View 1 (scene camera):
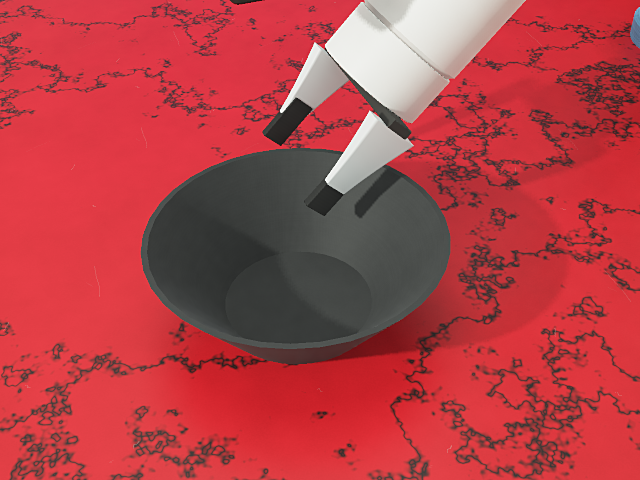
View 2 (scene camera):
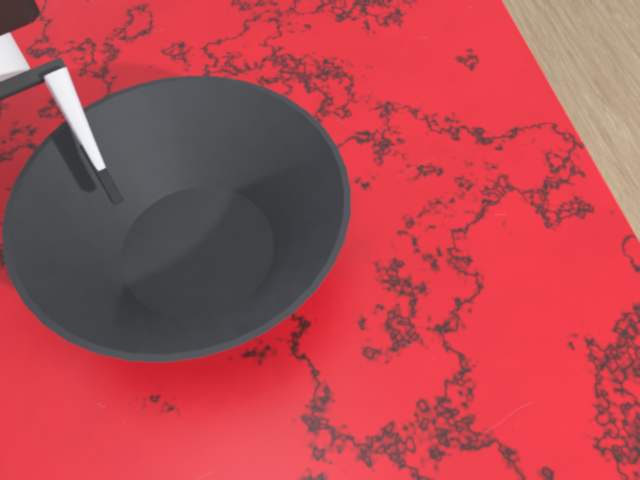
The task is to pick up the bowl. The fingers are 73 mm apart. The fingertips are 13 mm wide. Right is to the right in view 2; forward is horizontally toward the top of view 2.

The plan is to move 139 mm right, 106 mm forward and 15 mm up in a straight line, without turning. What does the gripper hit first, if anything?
The bowl
